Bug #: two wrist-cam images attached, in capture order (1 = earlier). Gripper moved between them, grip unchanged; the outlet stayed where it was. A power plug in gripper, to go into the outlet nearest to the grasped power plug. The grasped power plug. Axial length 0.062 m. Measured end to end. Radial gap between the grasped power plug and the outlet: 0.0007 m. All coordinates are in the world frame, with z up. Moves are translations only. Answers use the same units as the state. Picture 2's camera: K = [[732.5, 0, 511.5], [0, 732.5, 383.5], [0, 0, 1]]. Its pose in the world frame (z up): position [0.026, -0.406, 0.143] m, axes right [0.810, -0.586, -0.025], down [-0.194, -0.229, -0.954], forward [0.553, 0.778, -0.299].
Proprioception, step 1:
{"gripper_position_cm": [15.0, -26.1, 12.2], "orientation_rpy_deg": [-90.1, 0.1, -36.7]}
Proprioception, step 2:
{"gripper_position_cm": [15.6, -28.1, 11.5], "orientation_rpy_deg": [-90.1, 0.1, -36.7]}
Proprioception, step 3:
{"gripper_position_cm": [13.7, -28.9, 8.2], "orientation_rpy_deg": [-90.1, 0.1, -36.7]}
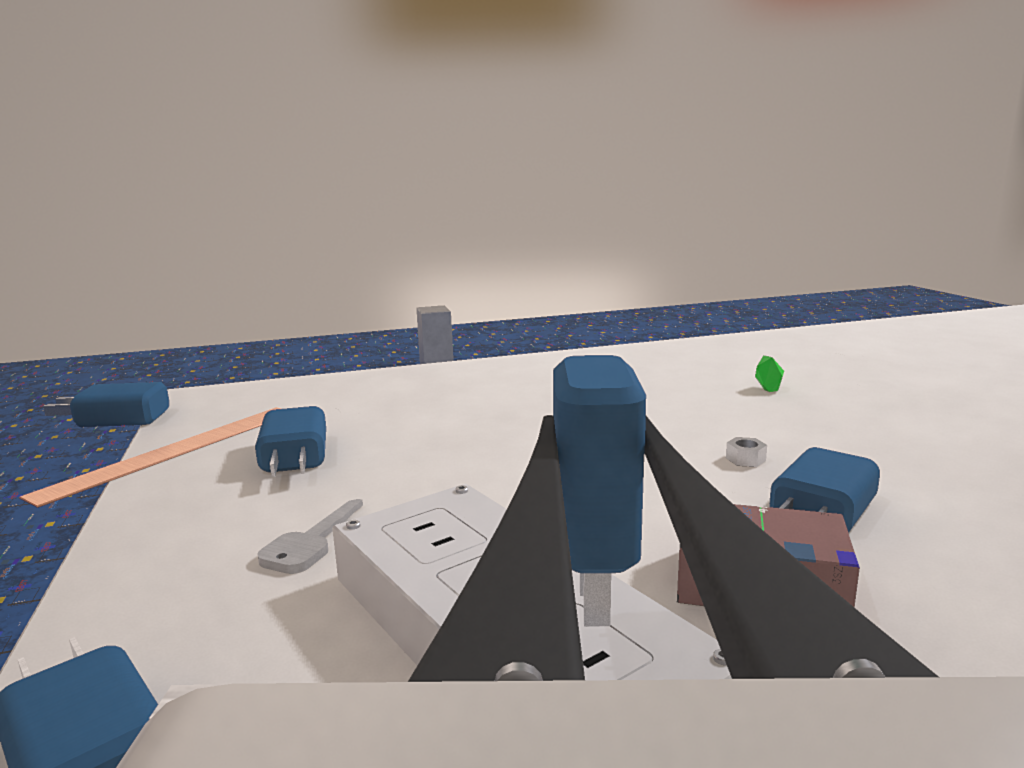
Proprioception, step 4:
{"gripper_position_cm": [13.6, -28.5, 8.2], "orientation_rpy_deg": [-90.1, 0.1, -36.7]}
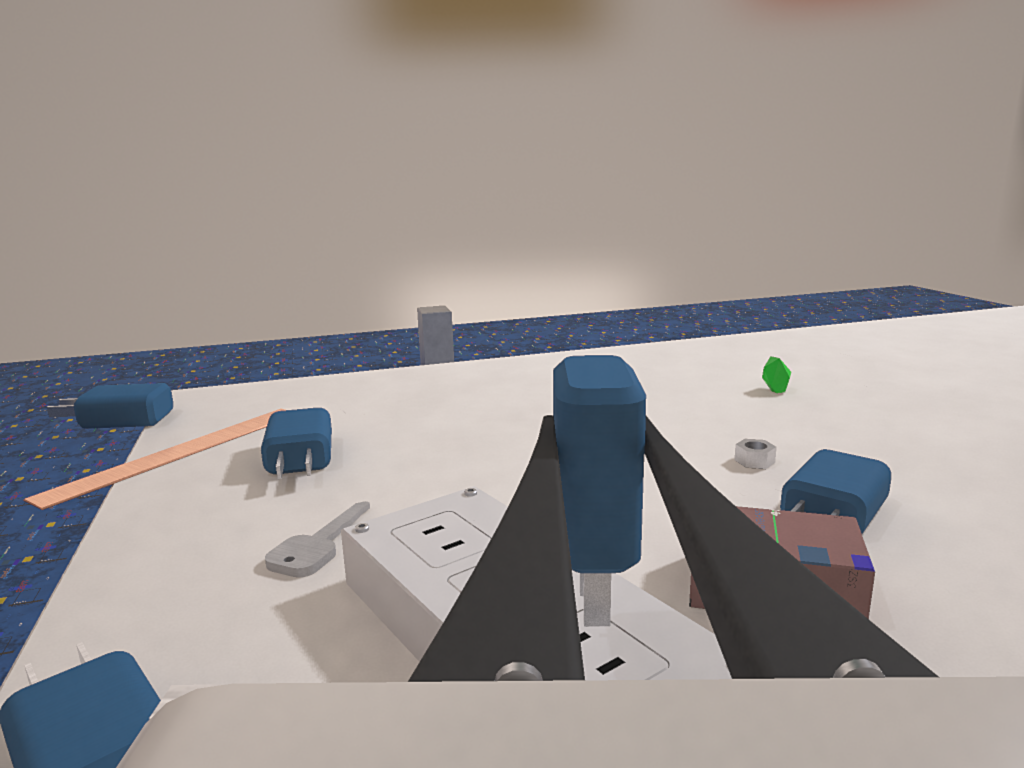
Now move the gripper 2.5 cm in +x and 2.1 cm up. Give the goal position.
[16.1, -28.5, 10.3]

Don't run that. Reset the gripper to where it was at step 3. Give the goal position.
[13.7, -28.9, 8.2]
